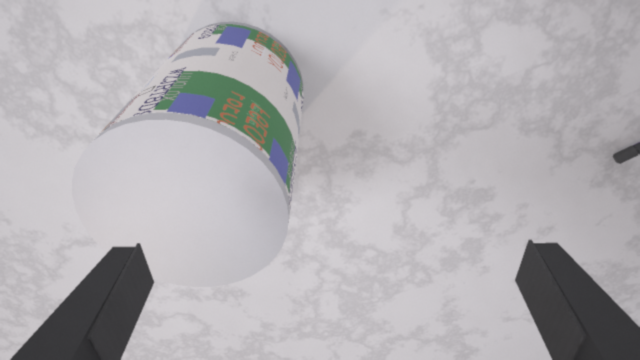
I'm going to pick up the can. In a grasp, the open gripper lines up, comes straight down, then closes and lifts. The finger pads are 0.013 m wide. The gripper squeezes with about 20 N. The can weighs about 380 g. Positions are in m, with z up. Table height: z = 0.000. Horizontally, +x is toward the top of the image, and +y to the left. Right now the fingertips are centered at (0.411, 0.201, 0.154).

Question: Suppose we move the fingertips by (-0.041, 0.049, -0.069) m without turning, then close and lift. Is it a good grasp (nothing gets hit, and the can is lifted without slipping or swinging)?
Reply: Yes.

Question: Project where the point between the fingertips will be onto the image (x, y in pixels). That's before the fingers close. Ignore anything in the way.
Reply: (213, 210)

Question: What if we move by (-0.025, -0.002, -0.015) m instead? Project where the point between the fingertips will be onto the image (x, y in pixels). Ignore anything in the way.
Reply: (338, 284)

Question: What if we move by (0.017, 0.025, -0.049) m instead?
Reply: (249, 103)

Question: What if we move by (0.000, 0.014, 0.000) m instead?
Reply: (272, 261)

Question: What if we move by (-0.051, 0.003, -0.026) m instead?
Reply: (321, 311)

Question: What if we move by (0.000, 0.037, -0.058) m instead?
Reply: (222, 137)

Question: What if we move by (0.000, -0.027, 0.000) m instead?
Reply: (448, 263)

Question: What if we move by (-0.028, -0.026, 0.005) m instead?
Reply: (429, 354)
